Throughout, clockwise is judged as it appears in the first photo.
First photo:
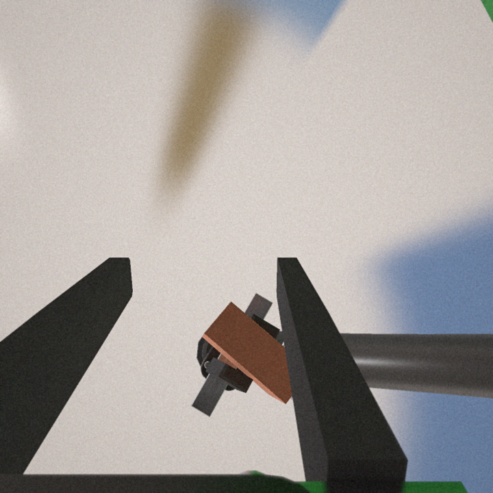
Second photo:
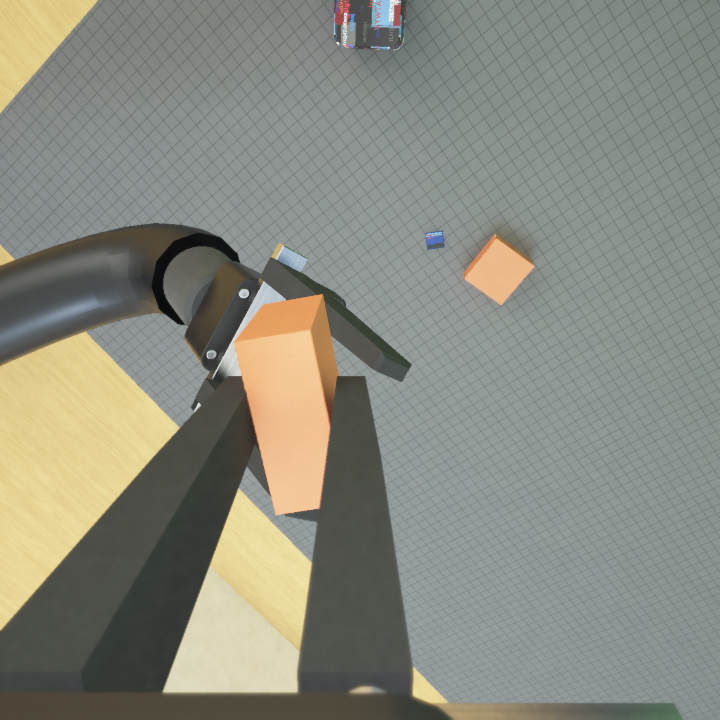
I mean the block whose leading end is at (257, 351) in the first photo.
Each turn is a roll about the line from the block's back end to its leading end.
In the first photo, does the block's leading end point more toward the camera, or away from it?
toward
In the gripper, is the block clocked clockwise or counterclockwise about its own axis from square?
clockwise
